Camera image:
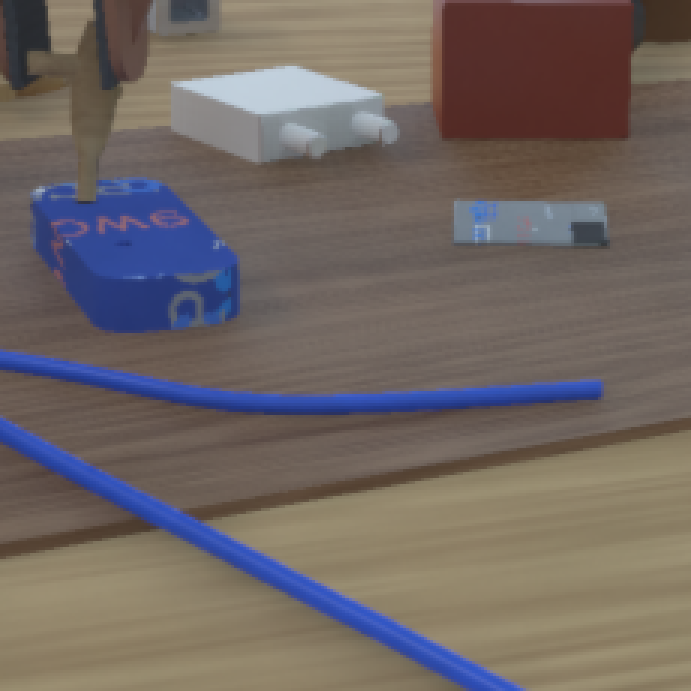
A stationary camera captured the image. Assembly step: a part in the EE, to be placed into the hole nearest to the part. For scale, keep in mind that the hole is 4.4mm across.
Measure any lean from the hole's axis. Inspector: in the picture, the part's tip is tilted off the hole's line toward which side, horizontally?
Left
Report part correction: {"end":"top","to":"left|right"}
{"end":"top","to":"left"}
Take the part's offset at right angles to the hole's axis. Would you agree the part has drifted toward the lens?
Yes
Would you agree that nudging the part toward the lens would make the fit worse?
Yes
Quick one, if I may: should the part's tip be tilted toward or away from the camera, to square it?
Away
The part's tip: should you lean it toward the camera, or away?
away
